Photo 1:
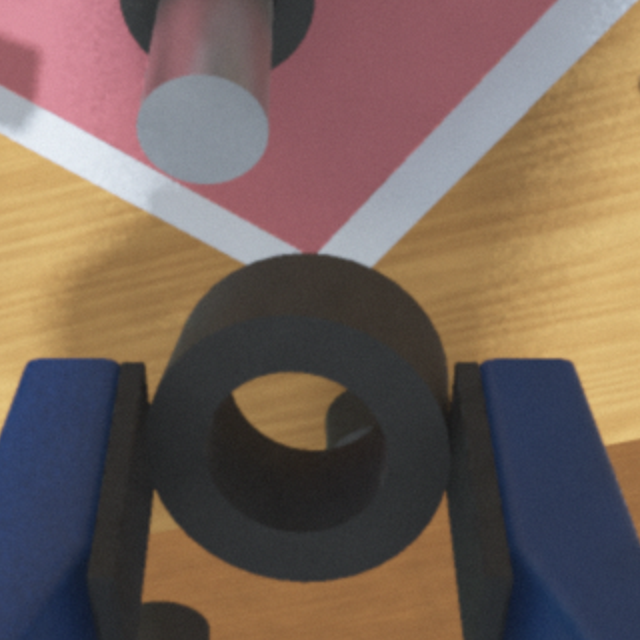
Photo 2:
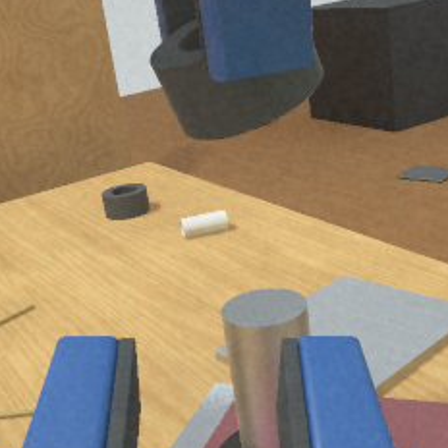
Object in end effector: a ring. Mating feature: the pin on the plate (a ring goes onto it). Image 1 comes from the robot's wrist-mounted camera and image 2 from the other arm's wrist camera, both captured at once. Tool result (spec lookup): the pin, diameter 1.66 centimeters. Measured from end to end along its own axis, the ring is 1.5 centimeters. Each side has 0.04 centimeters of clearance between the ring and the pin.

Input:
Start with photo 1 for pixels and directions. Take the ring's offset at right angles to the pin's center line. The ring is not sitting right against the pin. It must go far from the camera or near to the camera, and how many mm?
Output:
Near to the camera, by 5.5 mm.
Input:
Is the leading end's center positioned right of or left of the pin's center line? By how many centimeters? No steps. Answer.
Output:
right, 1.38 cm
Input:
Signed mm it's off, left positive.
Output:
-13.8 mm
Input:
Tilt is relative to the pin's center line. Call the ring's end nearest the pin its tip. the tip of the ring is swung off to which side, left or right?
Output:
right
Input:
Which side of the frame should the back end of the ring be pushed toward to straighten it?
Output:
Right
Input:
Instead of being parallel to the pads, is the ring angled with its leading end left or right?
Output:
right
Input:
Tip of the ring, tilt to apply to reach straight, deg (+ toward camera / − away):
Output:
17°
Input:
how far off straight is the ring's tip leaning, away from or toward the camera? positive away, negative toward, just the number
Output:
+17°
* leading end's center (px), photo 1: x=310, y=378
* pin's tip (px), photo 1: x=202, y=131
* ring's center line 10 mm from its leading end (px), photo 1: x=301, y=426
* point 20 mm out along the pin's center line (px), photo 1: x=191, y=231
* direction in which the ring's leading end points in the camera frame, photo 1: [0.10, -0.36, 0.93]
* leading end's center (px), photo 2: x=252, y=99
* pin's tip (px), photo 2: x=263, y=306
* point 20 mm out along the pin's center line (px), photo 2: x=250, y=208
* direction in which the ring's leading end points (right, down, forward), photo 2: [0.40, 0.78, 0.48]
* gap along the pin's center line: 3.69 cm
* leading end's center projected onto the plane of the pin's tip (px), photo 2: x=274, y=275
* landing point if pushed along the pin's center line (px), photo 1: x=308, y=171
